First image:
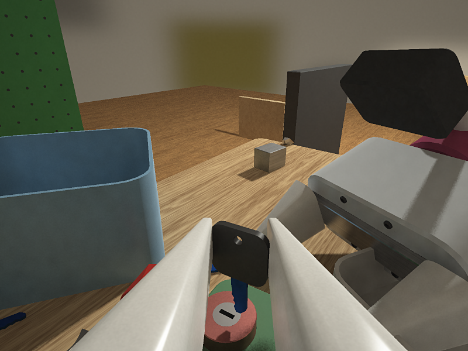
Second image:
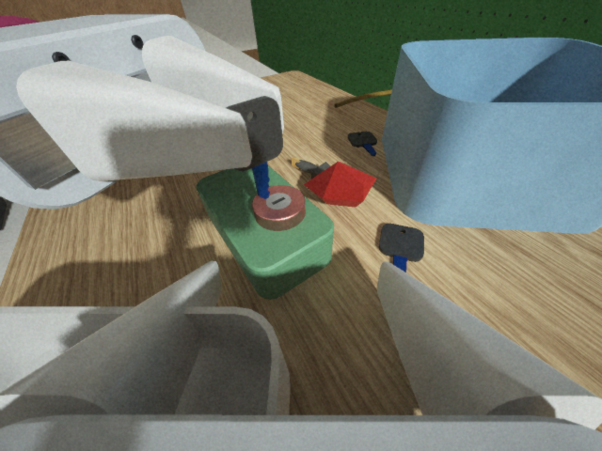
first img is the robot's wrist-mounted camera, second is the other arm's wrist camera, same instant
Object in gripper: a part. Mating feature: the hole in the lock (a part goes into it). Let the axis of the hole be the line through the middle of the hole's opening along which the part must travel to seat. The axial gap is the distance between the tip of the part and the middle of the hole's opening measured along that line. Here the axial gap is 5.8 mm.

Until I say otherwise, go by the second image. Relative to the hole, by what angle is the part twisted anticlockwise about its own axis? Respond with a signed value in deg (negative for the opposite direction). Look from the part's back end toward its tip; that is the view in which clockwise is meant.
+3
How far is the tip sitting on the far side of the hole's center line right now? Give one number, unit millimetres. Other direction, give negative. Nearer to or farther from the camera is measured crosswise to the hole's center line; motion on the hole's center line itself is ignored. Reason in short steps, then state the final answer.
The second image: tip at (266, 197), hole at (278, 200)
The first image: tip at (239, 311), hole at (226, 313)
Let g be the gap along the axis, d the offset away from the second image's camera, and s the offset to the right in the second image
s ≈ -6.0 mm
In the second image it looks 2.5 mm out along the axis: 0.77 g + 0.64 d + 0.02 s = 2.5
In the first image it looks 0.9 mm out along the axis: 0.64 g - 0.41 d + 0.65 s = 0.9
Solving: g = 5.7 mm, d = -2.8 mm
=> -2.8
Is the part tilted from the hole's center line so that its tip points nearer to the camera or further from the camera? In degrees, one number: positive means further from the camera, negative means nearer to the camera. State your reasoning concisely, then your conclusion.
If it were straight, the part would be seen about 51° from end-on
It's seen about 51° from end-on
Its back end leans 51 - 51 = 0°
=> 0
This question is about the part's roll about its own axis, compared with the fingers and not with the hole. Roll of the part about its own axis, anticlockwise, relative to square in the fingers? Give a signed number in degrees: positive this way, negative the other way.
-27
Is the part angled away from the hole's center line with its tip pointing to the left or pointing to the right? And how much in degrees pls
0°
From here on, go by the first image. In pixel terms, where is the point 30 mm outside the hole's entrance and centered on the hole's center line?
(225, 264)
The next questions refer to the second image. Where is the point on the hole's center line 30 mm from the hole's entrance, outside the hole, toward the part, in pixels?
(270, 149)
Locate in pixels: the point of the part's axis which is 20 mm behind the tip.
(259, 162)
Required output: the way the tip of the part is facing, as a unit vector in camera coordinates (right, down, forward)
[0.05, 0.69, 0.72]
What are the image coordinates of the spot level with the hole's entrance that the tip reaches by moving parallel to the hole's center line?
(267, 206)
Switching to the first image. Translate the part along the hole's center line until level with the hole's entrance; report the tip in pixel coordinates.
(239, 320)
